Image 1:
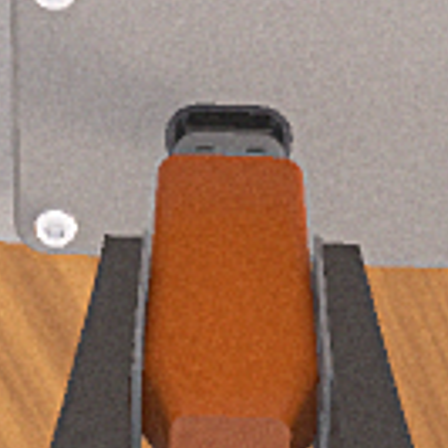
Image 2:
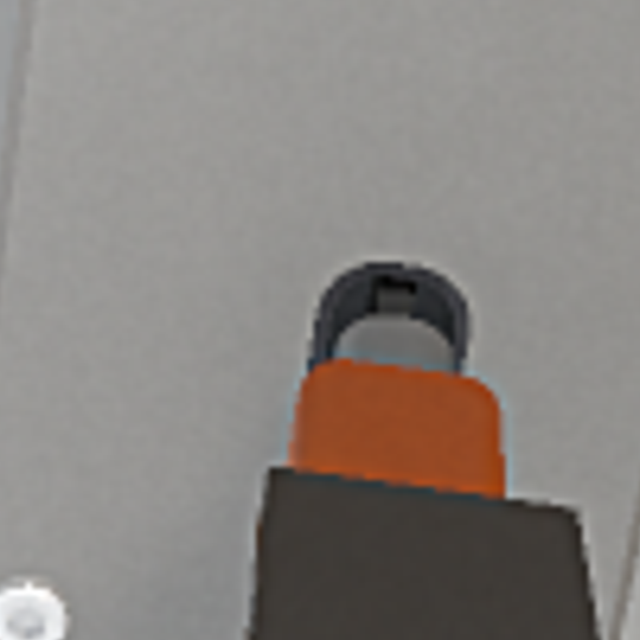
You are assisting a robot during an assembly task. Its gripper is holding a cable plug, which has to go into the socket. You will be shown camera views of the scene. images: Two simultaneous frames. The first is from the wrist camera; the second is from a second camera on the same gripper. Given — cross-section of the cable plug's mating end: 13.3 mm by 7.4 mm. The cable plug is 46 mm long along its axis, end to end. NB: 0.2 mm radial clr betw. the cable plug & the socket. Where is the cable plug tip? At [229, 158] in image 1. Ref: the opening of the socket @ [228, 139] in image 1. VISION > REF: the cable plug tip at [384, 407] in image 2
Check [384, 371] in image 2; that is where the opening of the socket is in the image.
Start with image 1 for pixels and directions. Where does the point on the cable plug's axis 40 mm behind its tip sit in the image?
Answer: [229, 405]
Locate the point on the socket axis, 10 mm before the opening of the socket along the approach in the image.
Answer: [228, 188]
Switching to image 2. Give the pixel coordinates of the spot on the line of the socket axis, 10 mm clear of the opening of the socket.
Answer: [385, 466]
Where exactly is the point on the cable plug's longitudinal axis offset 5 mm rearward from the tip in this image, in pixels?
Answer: [384, 456]
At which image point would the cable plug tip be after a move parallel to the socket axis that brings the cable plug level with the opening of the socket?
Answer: [384, 370]
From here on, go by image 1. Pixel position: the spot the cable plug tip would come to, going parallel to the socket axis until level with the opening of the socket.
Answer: [229, 139]
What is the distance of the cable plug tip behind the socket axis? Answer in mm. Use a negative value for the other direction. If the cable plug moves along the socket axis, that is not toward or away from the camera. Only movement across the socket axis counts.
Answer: 0
